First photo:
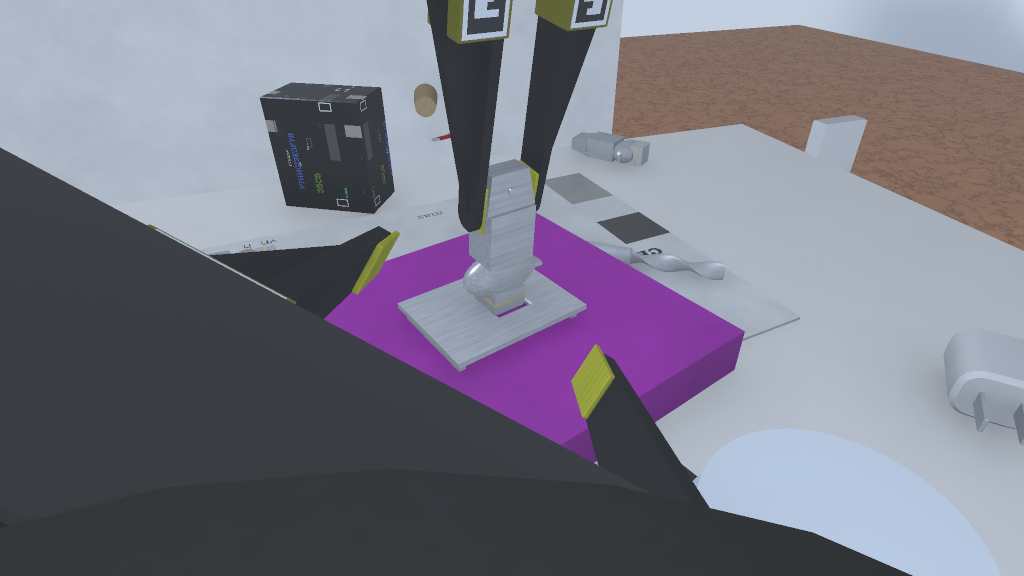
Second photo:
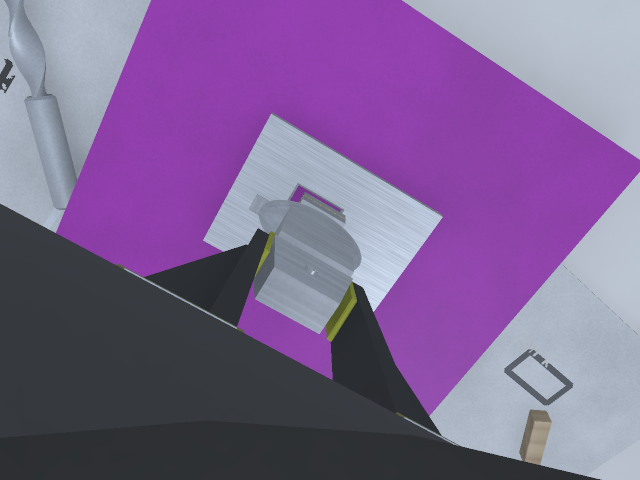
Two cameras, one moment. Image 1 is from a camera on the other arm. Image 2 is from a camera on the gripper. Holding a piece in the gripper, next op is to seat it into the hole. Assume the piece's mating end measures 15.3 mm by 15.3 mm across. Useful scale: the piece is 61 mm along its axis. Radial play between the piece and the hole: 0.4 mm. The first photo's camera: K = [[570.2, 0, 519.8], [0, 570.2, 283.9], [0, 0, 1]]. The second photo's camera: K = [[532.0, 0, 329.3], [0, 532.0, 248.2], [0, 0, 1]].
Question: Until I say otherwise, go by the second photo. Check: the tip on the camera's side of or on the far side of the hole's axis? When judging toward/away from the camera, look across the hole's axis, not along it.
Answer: Far side

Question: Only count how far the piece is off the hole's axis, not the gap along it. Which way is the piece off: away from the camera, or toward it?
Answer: away

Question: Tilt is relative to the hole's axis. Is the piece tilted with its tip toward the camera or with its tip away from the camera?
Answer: It's tilted 4° with its tip away from the camera.

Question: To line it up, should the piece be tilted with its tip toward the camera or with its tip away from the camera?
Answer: Tilt it 4° with its tip toward the camera.
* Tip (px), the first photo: (499, 301)
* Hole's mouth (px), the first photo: (503, 300)
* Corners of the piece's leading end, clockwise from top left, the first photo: (475, 298), (503, 287), (523, 304), (495, 315)
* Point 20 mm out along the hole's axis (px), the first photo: (502, 260)
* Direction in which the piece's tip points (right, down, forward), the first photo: [-0.05, 0.81, 0.58]
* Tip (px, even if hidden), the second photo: (313, 222)
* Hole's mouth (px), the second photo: (307, 218)
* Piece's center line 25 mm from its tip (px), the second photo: (308, 247)
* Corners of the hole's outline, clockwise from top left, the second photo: (298, 185), (341, 210), (316, 249), (274, 225)
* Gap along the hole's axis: 0.7 mm
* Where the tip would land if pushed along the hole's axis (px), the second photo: (313, 221)
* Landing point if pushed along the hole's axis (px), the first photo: (499, 302)
